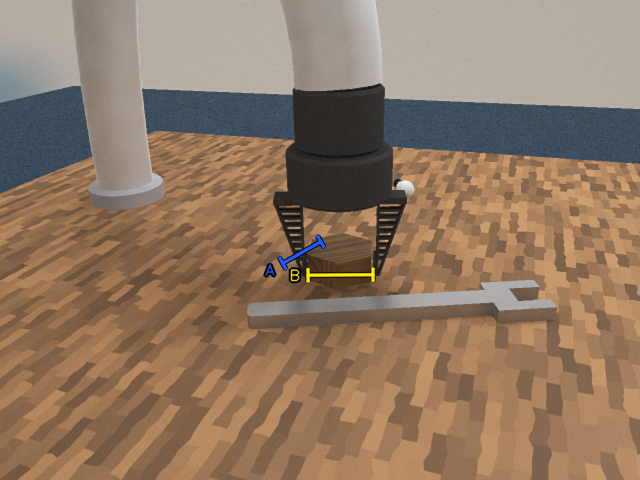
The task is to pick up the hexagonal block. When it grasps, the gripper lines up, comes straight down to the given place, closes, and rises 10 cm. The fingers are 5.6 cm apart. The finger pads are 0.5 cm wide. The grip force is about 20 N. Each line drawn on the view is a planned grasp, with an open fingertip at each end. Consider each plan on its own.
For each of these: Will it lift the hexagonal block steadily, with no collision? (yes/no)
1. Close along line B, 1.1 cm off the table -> no
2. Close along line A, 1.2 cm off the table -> no
